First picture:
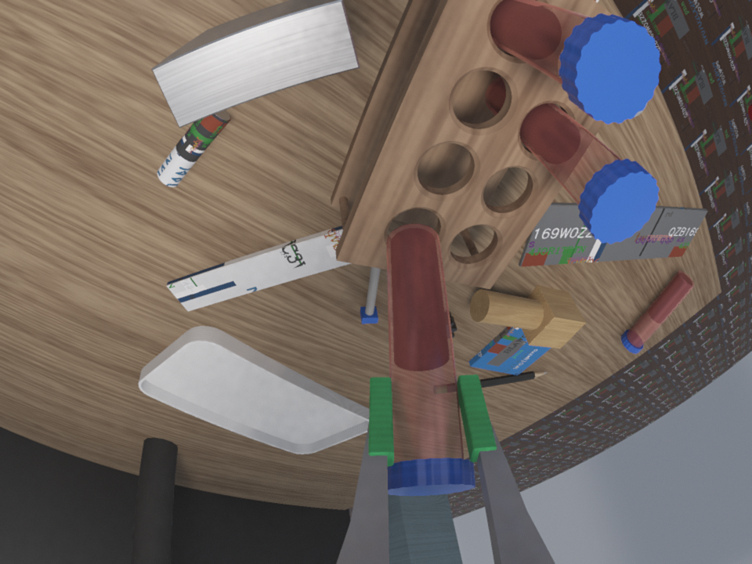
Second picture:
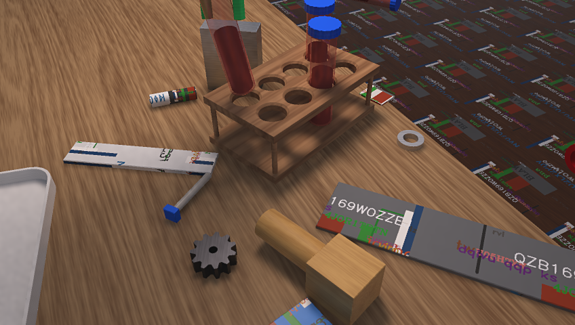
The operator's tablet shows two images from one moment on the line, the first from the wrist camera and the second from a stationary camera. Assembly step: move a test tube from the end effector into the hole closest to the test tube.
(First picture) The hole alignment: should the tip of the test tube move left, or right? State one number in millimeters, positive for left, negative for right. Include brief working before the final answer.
Tip at (412, 240), hole at (415, 233)
Gap along the axis ≈ 7.9 mm
Pushed straight in, it lands at (409, 230)
Its miss has a component of 4.8 px left
Scale that way ≈ 2.15 px/mm
Offset = 4.8 / 2.15 = 2.2 mm
Answer: -2.2
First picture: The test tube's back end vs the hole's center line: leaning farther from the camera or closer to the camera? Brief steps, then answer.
If it were straight, the test tube would be seen about 41° from end-on
It's seen about 47° from end-on
Its back end leans 47 - 41 = 6° farther from the camera, so its tip points closer to the camera
Answer: Farther
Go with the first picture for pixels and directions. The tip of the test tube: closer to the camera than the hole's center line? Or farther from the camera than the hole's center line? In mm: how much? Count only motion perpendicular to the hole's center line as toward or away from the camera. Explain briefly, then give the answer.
The first picture: tip at (412, 240), hole at (415, 233)
The second picture: tip at (243, 88), hole at (245, 97)
Let g be the gap along the axis, d the offset away from the first picture's camera, and s the offset to the right in the first picture
s ≈ -2.3 mm
In the first picture it looks 2.8 mm out along the axis: 0.65 g + 0.76 d + 0.01 s = 2.8
In the second picture it looks 8.4 mm out along the axis: 0.83 g - 0.55 d - 0.1 s = 8.4
Solving: g = 7.9 mm, d = -3.0 mm
Answer: 3.0 mm closer
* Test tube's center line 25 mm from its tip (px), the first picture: (416, 285)
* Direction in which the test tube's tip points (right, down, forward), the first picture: [0.00, -0.80, 0.60]
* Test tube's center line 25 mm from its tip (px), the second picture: (235, 65)
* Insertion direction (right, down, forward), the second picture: [0.01, 0.75, 0.67]
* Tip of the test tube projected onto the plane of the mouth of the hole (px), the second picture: (243, 95)
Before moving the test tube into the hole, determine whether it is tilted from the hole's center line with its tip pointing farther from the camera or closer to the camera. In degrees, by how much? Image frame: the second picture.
3° farther
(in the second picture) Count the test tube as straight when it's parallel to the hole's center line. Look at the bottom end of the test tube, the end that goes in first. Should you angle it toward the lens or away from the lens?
toward
